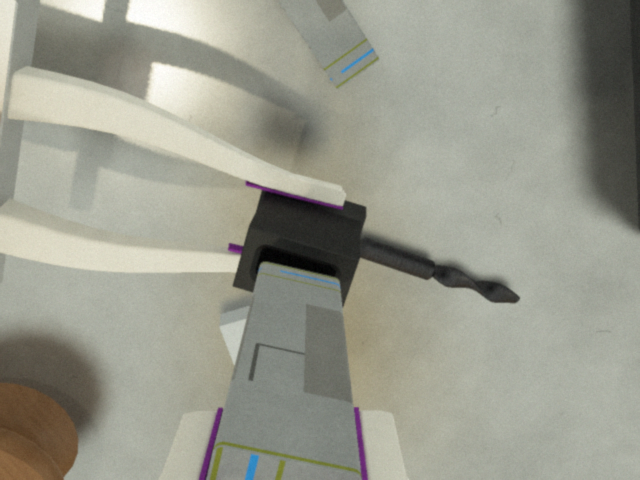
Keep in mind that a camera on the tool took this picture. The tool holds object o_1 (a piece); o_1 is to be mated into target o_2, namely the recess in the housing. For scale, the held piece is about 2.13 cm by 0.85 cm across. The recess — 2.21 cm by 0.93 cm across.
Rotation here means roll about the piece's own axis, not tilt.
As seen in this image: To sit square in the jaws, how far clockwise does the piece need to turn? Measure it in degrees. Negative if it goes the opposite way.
-14

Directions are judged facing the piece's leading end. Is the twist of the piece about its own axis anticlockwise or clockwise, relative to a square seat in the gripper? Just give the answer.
anticlockwise

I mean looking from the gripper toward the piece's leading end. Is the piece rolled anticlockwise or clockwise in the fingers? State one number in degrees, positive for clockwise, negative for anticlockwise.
14

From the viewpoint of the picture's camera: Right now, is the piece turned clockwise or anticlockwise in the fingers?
clockwise
